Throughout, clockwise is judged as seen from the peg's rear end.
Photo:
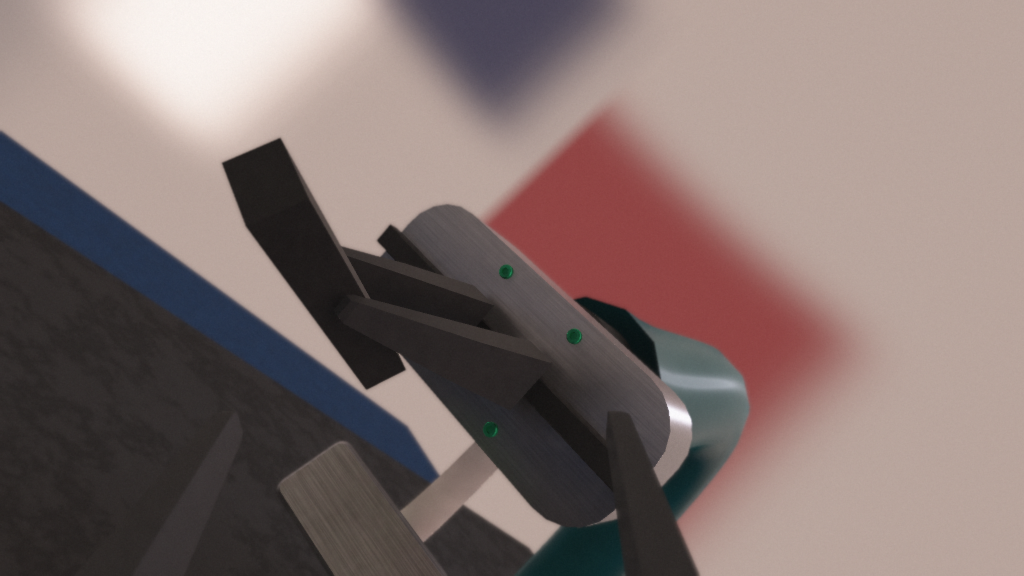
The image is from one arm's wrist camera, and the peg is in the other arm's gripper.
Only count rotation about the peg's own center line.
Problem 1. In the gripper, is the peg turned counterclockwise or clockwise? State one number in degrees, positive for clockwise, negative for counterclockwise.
-13
